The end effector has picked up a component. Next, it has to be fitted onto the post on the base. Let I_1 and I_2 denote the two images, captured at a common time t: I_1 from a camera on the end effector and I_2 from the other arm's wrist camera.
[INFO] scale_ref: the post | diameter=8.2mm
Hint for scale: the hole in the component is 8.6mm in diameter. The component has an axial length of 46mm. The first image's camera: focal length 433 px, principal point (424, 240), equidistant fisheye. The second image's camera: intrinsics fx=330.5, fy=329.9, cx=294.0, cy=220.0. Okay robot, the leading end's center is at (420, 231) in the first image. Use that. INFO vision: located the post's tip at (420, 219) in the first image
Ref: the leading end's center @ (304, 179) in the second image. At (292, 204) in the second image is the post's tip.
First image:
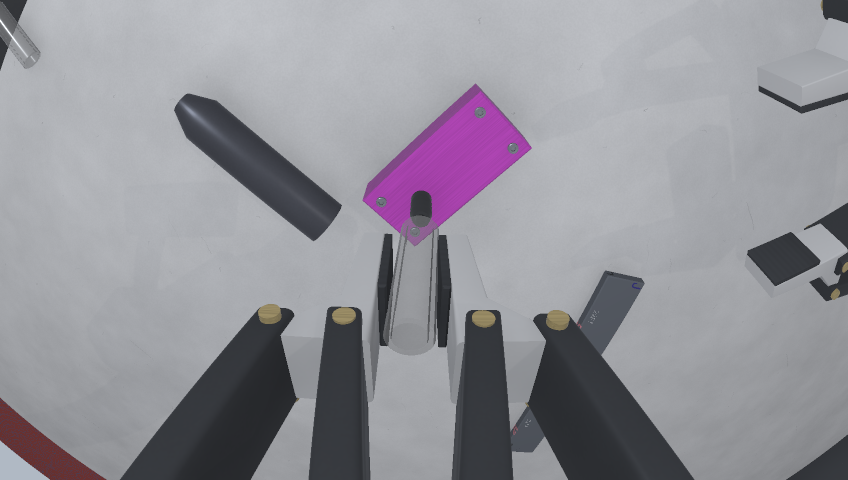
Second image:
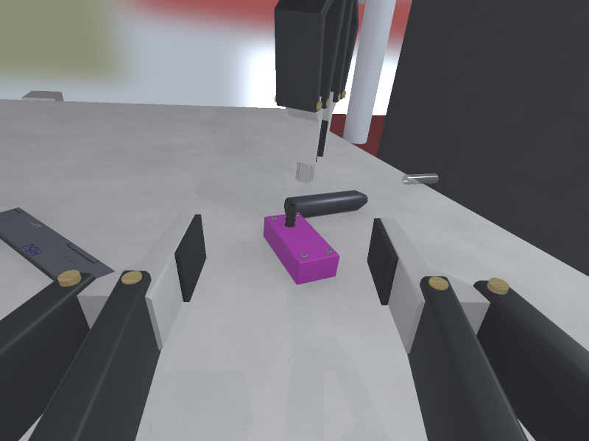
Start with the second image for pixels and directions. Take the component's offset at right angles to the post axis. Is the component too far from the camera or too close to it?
Too close to the camera, by 1.8 mm.
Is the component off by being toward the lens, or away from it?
Toward the lens, 1.8 mm.
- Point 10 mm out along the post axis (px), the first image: (420, 233)
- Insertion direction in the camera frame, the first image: [0.01, -0.50, 0.86]
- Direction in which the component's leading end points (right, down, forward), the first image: [0.04, -0.52, 0.85]
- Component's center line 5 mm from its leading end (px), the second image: (305, 172)
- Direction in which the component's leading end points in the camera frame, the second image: [-0.09, 0.89, 0.44]
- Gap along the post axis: 21.1 mm
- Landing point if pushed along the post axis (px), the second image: (300, 207)
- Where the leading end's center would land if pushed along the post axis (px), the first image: (420, 202)
